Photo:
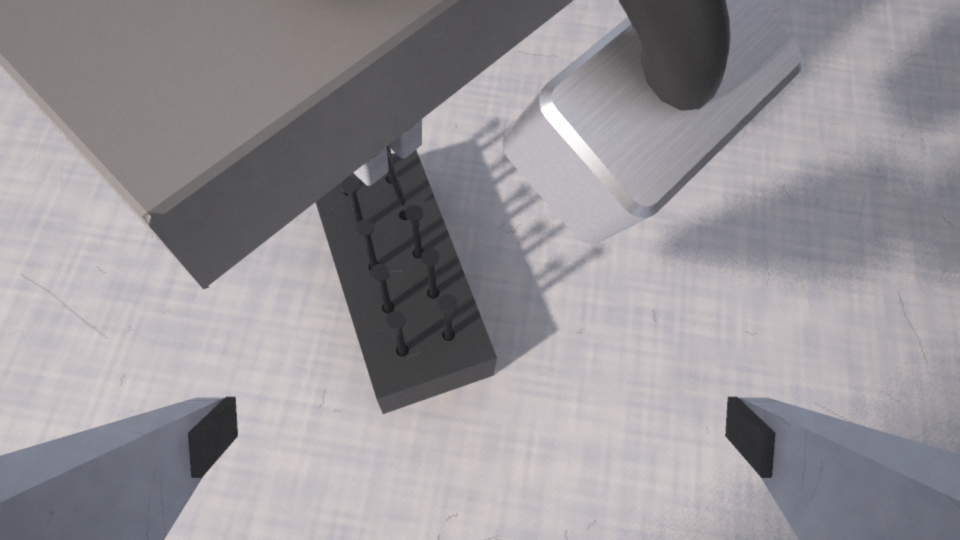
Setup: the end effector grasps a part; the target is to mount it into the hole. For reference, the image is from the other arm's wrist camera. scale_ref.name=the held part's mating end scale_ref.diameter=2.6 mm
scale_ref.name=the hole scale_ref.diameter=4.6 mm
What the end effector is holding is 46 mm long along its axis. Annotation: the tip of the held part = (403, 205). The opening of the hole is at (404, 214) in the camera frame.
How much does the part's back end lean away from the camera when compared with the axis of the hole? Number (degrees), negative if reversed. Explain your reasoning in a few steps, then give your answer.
If it were straight, the part would be seen about 30° from end-on
It's seen about 28° from end-on
Its back end leans 30 - 28 = 2° toward the camera, so its leading end points away from the camera
Answer: -2
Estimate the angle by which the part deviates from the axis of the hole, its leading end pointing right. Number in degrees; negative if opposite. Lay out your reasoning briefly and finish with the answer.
Leading end at (403, 205)
30 mm back along its center line: (389, 164)
If it were straight, that would be at (397, 160)
The difference has a component of 8.4 px left
At about 3.08 px/mm, that's 8.4 / 3.08 = 2.7 mm
Its back end leans asin(2.7 / 30) = 5° that way, so its leading end points right
Answer: 5
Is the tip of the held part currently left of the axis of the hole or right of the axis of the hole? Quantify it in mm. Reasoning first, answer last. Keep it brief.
Leading end at (403, 205), hole at (404, 214)
Gap along the axis ≈ 7.1 mm
Pushed straight in, it lands at (404, 215)
Its miss has a component of 0.1 px left
Scale that way ≈ 2.68 px/mm
Offset = 0.1 / 2.68 = 0.0 mm
Answer: 0.0 mm
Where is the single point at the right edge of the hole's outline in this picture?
(410, 214)
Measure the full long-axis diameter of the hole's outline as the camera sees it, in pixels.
12 px
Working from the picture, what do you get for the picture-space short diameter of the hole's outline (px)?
11 px
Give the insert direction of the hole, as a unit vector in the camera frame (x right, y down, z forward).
[-0.04, 0.41, 0.91]
